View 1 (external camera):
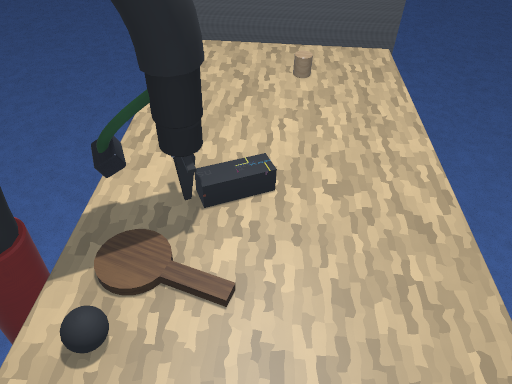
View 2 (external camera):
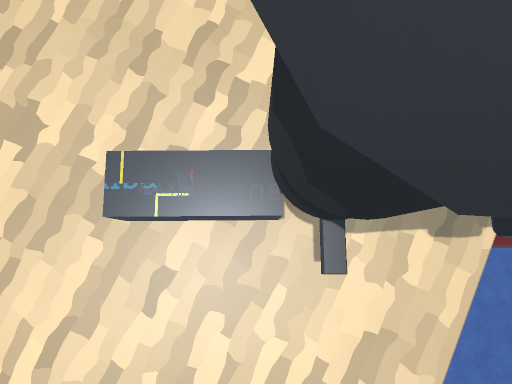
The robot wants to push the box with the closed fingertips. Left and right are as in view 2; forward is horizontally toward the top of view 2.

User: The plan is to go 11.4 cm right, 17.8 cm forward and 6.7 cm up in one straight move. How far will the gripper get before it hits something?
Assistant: All the way
